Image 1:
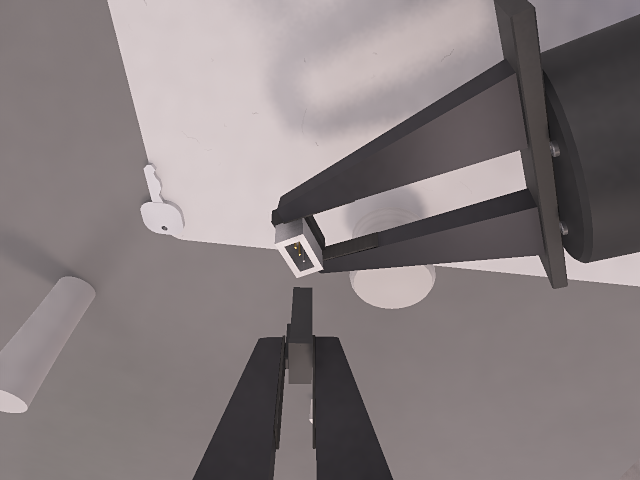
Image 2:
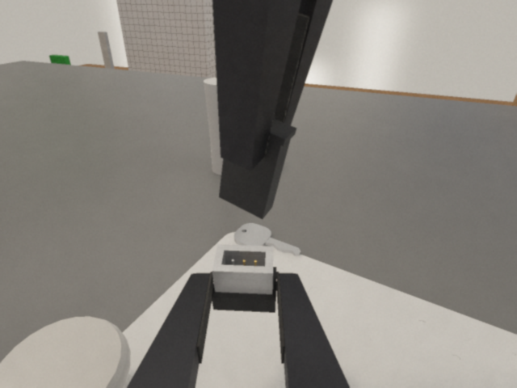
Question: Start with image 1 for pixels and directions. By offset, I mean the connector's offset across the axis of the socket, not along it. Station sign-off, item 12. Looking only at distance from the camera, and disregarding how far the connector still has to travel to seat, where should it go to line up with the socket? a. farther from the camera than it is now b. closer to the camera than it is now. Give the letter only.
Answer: a
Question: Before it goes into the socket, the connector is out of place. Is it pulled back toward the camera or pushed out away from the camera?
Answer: Pulled back
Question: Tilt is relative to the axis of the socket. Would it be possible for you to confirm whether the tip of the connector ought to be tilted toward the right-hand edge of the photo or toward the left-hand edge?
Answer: It ought to be tilted toward the left-hand edge.
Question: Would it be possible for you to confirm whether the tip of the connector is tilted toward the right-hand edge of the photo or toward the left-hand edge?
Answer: It is tilted toward the right-hand edge.
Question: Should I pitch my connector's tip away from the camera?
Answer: No.
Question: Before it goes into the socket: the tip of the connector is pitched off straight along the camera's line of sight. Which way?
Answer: Away from the lens
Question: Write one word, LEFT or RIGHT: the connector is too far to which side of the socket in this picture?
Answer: RIGHT
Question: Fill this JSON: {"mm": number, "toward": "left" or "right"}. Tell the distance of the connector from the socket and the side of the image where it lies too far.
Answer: {"mm": 0.7, "toward": "right"}
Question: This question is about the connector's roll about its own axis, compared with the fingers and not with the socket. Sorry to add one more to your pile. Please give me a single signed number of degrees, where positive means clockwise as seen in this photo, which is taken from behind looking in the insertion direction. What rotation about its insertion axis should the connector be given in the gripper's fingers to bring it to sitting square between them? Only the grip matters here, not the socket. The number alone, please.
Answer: -2
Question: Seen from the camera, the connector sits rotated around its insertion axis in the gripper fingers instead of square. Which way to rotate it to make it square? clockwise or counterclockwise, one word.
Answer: counterclockwise
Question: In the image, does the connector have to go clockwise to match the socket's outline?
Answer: No.
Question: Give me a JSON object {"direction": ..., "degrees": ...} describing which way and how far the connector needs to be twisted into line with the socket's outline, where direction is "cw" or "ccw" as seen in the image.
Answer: {"direction": "ccw", "degrees": 25}
